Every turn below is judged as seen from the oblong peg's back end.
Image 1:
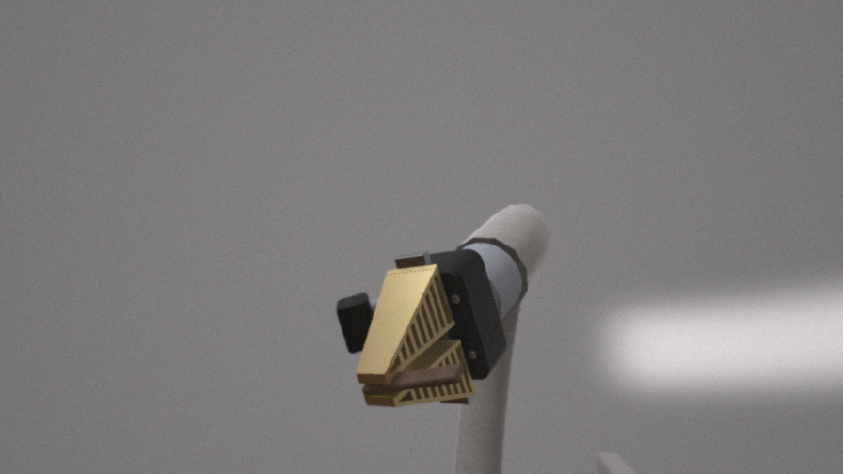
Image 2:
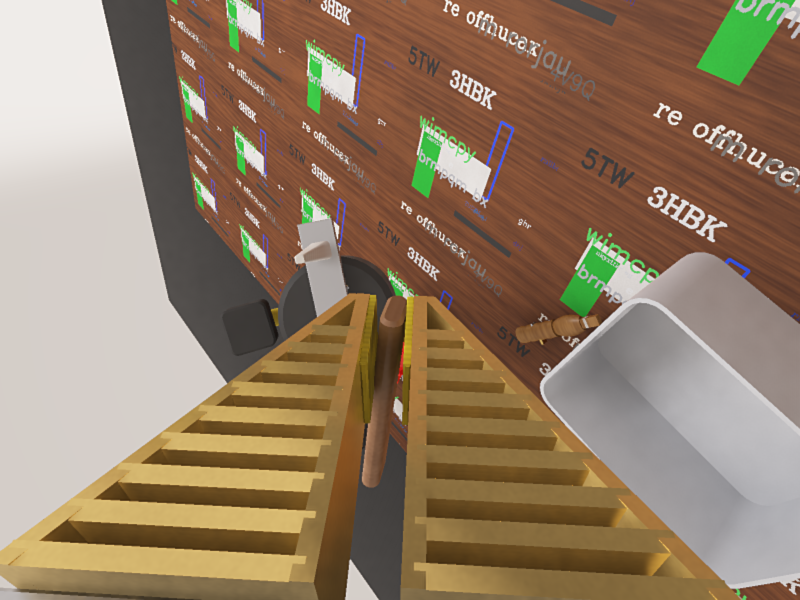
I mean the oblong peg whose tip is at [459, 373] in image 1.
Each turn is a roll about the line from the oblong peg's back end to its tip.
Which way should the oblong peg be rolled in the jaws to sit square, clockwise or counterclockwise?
counterclockwise
